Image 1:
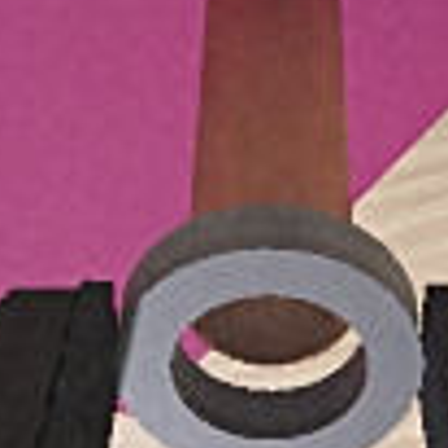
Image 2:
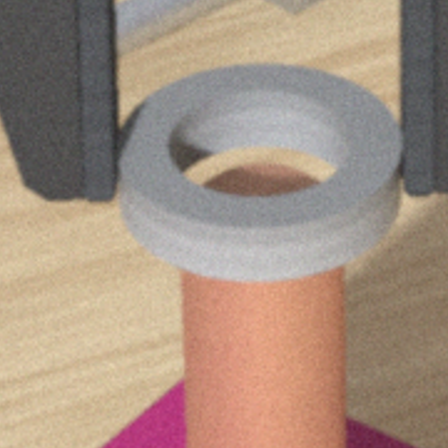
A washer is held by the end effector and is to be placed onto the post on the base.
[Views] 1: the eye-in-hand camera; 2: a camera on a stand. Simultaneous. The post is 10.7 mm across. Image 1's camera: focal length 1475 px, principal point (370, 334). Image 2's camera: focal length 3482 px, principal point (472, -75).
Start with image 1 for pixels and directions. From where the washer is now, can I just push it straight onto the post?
Yes. It's lined up and straight, so guide it straight on.
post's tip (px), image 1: (270, 317)
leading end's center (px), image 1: (270, 320)
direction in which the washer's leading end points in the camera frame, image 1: [-0.04, -0.67, 0.74]
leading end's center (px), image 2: (261, 198)
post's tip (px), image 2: (261, 199)
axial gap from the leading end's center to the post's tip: 0.2 mm
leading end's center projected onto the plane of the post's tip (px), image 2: (261, 200)
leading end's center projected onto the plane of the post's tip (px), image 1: (270, 319)
